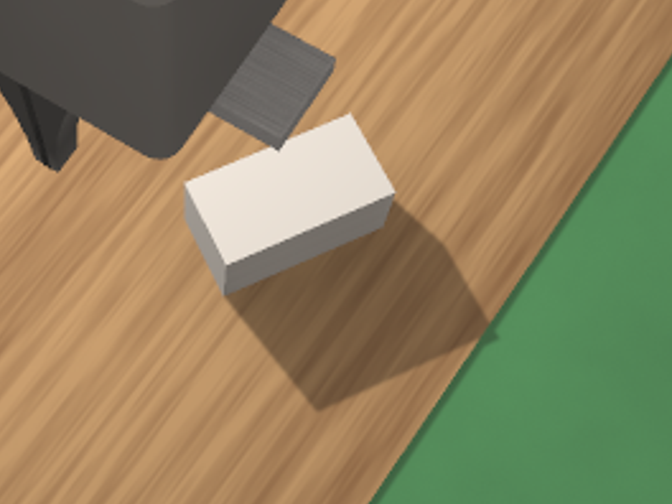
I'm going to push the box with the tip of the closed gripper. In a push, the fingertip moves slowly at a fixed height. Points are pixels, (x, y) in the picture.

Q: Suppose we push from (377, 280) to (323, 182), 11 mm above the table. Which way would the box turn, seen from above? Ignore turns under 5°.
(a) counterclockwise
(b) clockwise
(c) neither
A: a
